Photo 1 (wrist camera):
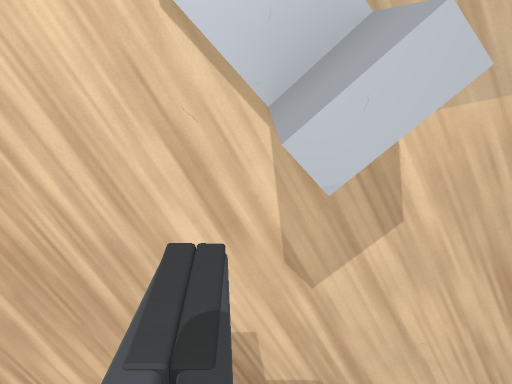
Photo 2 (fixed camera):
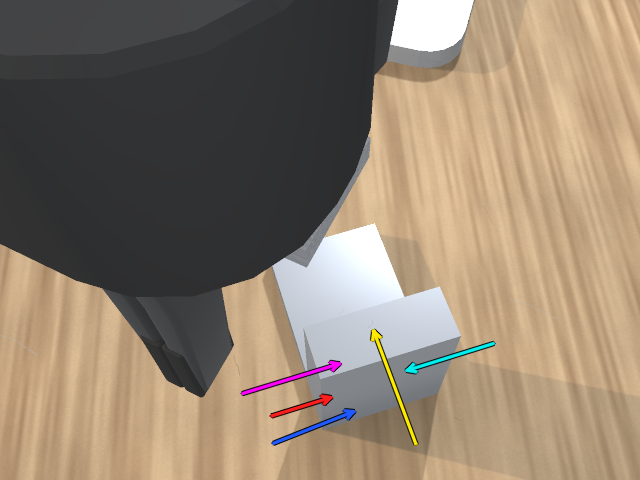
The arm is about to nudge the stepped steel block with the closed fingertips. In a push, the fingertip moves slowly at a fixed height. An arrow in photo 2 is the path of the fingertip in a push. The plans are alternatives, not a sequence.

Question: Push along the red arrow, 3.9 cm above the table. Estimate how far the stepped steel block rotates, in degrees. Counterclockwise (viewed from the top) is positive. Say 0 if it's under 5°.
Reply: 14

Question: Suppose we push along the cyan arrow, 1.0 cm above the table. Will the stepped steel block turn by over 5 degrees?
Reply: Yes
